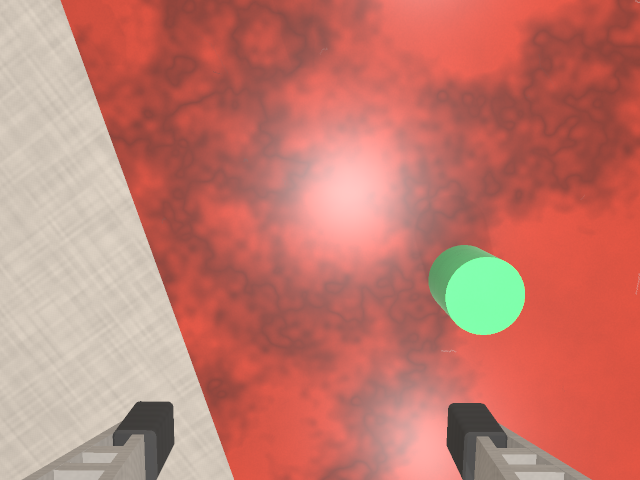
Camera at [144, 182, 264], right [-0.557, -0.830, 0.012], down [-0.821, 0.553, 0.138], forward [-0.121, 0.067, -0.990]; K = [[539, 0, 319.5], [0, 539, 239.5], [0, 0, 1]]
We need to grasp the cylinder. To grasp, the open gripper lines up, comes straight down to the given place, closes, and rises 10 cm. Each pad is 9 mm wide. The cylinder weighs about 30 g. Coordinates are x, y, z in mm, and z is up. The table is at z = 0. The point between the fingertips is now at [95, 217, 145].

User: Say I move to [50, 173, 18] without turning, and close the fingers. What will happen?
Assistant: It slips out as the fingers close.
